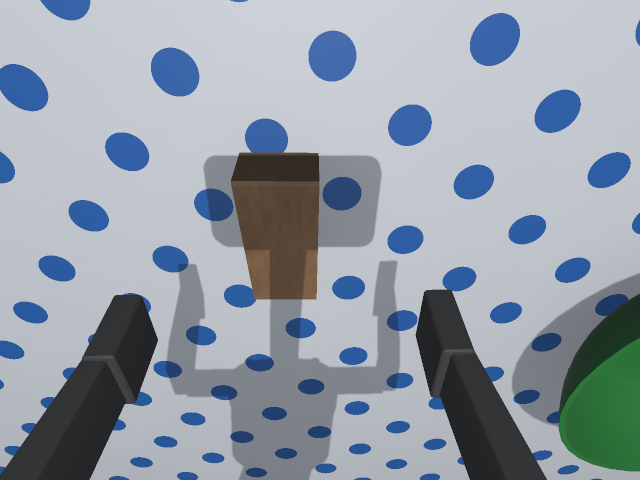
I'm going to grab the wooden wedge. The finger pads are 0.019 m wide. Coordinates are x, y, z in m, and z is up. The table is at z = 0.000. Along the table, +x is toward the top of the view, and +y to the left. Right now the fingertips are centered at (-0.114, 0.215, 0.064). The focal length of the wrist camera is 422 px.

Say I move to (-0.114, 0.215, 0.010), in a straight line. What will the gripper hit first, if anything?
Nothing

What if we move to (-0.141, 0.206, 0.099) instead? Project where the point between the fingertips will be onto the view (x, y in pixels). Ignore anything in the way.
(316, 473)

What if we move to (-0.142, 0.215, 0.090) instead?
(285, 442)

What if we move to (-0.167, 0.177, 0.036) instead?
(381, 348)

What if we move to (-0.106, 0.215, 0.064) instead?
(284, 297)
